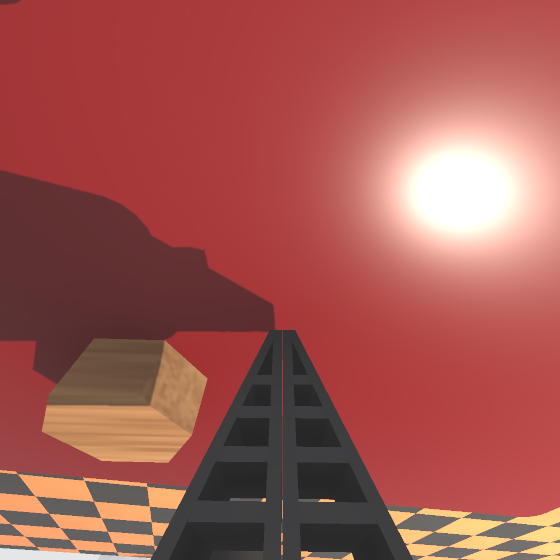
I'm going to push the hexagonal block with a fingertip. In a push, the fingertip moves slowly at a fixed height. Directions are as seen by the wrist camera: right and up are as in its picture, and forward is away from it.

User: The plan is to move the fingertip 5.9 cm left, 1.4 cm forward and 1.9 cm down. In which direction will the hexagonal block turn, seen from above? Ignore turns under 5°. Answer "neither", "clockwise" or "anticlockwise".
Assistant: anticlockwise

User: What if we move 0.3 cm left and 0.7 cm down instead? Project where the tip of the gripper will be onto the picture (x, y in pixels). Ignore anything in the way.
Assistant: (273, 363)

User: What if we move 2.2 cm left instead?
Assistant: (218, 343)
